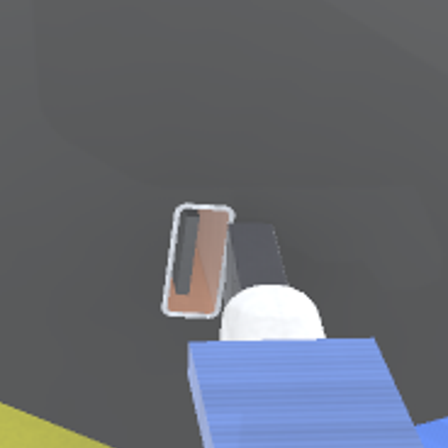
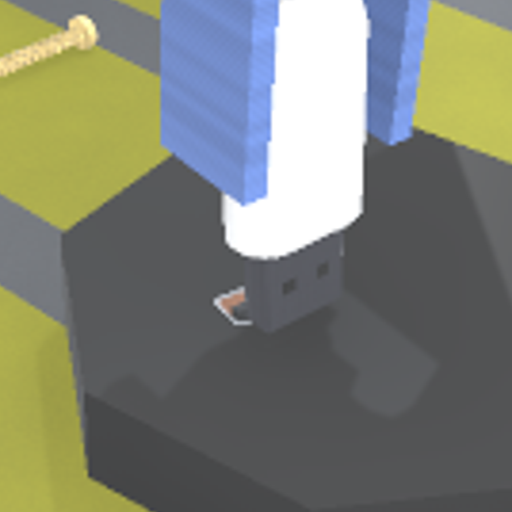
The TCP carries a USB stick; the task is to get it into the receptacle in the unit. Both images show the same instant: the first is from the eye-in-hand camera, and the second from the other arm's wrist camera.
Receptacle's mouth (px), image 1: (197, 261)
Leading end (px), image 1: (247, 270)
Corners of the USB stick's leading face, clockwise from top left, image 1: (227, 220), (272, 222), (266, 319), (222, 318)
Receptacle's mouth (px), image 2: (269, 296)
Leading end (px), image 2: (294, 308)
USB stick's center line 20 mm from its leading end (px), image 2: (294, 165)
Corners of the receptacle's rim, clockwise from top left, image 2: (216, 301), (299, 270), (322, 291), (239, 323)
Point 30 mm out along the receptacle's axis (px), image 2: (285, 83)
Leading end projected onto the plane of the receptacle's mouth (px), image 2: (293, 316)
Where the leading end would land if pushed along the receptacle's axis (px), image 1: (244, 262)

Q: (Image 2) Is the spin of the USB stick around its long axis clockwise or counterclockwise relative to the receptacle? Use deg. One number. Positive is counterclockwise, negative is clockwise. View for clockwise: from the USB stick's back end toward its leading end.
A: +5

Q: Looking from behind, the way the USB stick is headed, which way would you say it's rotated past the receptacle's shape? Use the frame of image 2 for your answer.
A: Counterclockwise.

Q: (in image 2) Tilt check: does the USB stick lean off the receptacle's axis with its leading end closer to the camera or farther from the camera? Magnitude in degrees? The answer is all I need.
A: 2° closer

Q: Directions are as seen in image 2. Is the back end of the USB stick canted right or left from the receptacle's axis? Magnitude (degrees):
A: 4° left

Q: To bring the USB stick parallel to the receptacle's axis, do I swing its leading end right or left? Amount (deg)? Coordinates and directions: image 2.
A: 4° left

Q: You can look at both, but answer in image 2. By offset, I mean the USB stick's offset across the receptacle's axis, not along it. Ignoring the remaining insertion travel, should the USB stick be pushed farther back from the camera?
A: Yes.
